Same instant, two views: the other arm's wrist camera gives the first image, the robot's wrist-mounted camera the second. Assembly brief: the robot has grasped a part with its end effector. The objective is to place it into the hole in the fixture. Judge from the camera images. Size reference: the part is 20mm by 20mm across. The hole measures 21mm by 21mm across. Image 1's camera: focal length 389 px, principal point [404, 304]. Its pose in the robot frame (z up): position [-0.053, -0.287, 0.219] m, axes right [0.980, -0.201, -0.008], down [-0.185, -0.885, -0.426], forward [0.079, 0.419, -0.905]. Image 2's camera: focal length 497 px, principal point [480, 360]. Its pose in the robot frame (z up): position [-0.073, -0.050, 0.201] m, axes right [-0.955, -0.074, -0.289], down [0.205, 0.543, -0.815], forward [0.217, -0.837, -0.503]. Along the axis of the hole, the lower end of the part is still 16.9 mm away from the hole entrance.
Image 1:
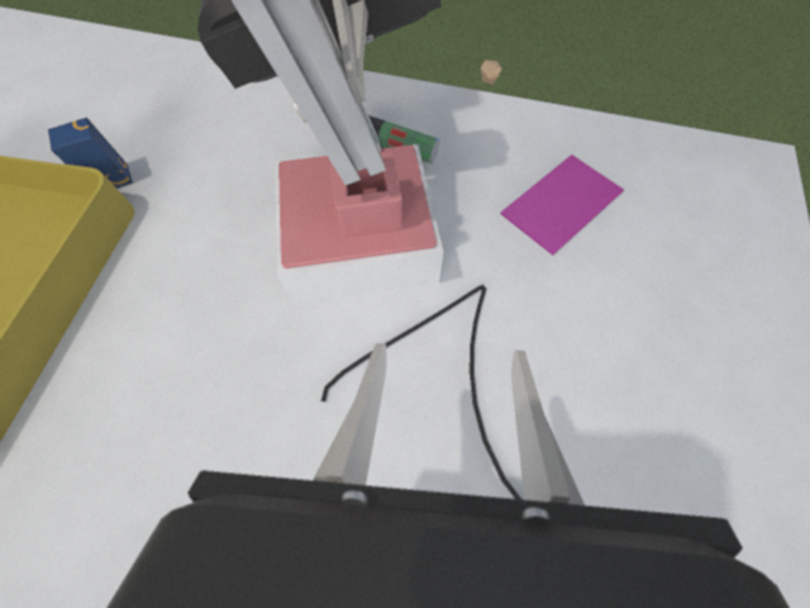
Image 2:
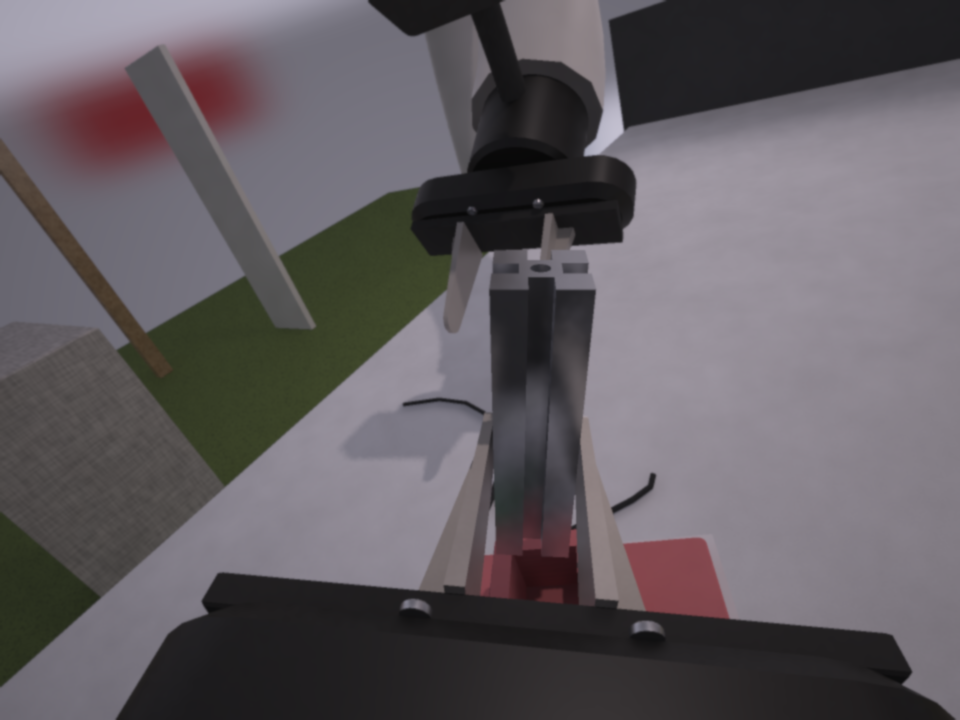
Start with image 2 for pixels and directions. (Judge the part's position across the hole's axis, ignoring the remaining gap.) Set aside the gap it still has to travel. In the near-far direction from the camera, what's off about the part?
It's too far from the camera.

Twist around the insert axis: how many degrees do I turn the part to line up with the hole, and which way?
2.6°, clockwise

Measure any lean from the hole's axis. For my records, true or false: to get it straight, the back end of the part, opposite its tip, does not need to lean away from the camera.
False

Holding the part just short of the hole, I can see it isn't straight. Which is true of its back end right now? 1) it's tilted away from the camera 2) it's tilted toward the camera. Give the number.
2

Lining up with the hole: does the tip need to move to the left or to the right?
Left

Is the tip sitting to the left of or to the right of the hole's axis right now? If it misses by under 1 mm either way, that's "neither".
Right

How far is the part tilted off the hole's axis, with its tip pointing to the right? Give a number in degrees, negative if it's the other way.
-14.1

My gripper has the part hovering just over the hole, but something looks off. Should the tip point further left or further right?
Further right.

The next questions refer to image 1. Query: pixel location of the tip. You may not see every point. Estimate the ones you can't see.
[362, 161]

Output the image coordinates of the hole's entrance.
[364, 178]

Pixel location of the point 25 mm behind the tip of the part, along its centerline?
[340, 119]

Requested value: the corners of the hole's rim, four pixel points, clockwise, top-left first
[342, 165], [382, 160], [387, 191], [346, 196]

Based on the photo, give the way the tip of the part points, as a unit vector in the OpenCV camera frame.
[0.26, 0.38, 0.89]

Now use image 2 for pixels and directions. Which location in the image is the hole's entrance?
[543, 578]

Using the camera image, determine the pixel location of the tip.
[531, 525]

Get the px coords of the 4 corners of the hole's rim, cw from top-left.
[511, 551], [576, 545], [579, 610], [507, 613]

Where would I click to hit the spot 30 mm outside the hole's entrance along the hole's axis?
[518, 512]

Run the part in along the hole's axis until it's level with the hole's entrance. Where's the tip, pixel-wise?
[544, 561]

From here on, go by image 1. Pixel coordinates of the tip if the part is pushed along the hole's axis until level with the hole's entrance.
[365, 186]

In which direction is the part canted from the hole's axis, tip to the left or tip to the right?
Right

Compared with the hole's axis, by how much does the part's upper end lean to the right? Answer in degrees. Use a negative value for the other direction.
-15.0
